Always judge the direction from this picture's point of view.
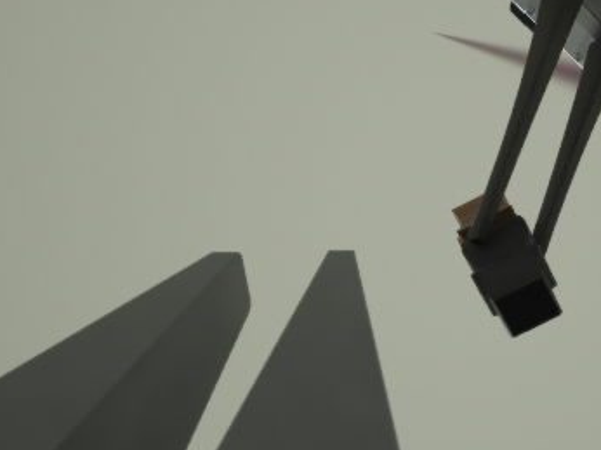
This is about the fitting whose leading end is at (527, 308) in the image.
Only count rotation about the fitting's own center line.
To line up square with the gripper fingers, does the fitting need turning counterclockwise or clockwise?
Counterclockwise
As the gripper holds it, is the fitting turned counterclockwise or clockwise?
Clockwise
